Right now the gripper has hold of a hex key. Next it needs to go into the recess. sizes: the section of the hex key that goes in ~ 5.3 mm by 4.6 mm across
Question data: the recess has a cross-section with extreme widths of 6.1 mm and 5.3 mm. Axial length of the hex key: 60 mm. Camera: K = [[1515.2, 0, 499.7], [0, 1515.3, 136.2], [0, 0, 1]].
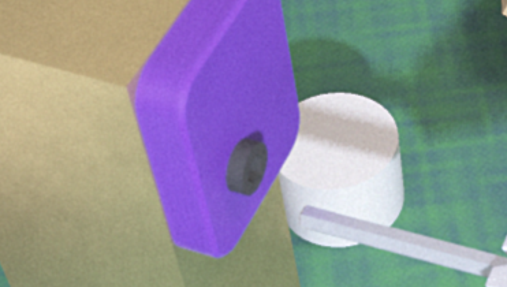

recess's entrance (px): (255, 169)
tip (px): (303, 216)
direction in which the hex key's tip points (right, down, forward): [-0.94, -0.23, 0.23]
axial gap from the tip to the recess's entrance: 1.6 mm
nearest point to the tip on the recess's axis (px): (263, 171)
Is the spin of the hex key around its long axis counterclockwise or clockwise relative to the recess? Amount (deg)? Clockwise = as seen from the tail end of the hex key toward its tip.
0 deg
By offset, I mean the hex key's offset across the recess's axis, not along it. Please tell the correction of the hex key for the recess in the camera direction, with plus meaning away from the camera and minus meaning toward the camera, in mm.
-27.7 mm
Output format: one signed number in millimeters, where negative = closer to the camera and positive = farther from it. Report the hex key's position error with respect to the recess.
27.7
